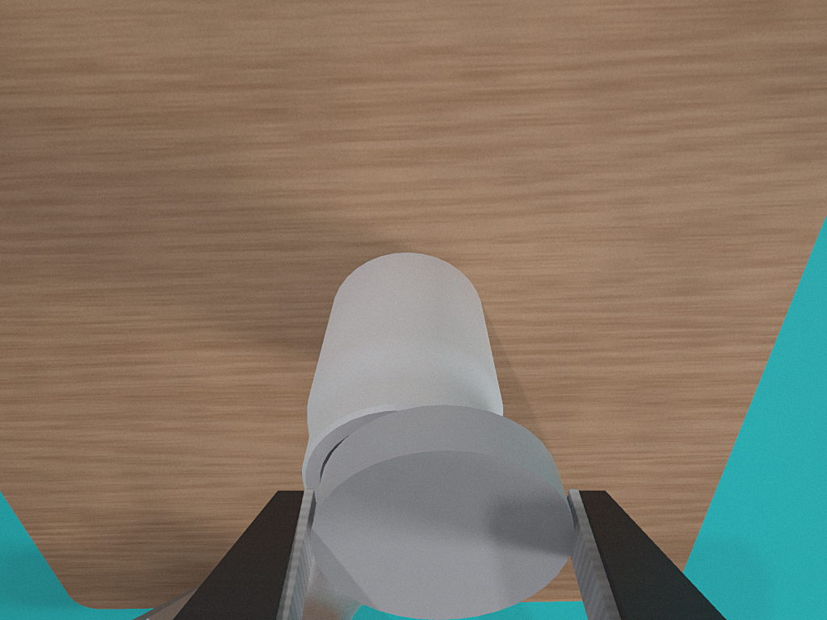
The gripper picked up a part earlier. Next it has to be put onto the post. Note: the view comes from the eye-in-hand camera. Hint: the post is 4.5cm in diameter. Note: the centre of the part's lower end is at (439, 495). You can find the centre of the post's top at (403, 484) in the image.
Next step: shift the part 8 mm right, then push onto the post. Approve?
Not yet. That move goes the wrong way. Shift the part 8 mm left. Then push it straight on.
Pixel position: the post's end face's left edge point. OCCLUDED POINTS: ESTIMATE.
(306, 485)
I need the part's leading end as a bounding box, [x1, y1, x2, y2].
[321, 404, 558, 568]
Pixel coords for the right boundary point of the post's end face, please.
(501, 483)
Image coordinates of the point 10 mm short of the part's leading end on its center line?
(441, 536)
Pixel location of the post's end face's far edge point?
(406, 544)
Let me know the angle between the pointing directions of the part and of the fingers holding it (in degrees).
1
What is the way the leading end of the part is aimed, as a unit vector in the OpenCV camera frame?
[0.00, -0.51, 0.86]
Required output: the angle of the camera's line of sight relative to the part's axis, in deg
50
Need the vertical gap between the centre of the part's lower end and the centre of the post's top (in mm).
3
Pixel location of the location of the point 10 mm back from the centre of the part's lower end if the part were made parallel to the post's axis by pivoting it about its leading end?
(441, 537)
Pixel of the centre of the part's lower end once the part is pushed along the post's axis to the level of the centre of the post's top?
(438, 484)
